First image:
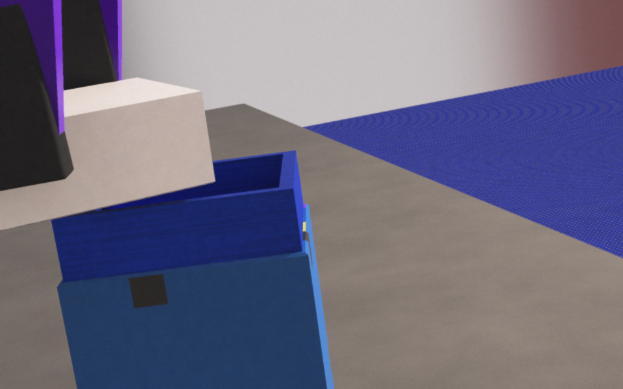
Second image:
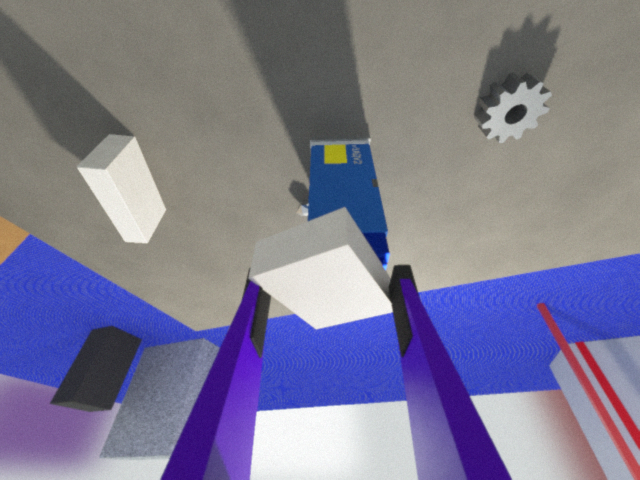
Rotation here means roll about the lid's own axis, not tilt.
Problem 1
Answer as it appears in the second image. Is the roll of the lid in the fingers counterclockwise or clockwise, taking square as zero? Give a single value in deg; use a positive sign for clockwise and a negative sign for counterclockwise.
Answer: -27
